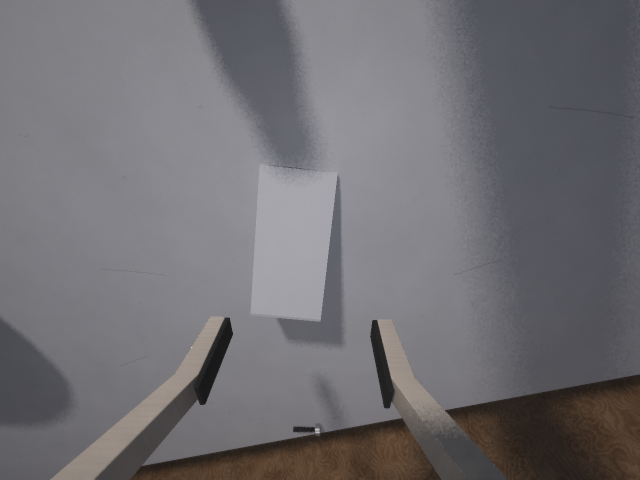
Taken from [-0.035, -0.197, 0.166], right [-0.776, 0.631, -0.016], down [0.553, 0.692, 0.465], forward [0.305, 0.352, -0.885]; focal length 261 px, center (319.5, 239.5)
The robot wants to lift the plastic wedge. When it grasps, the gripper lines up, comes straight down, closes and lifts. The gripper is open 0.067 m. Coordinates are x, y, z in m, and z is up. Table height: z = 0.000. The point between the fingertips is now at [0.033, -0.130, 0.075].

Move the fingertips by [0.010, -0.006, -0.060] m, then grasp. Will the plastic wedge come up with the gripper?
Yes.

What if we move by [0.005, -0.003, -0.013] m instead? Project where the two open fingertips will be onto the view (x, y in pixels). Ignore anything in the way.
[228, 307] and [355, 309]

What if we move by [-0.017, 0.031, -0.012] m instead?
[302, 326] and [425, 328]

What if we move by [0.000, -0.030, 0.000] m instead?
[181, 286] and [333, 289]

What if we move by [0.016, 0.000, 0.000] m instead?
[210, 340] and [344, 342]

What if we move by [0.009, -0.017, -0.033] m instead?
[217, 273] and [332, 275]

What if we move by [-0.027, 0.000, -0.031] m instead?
[281, 261] and [402, 262]

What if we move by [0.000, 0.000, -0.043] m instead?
[253, 274] and [360, 275]

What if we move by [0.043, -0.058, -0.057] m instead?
[147, 237] and [250, 238]
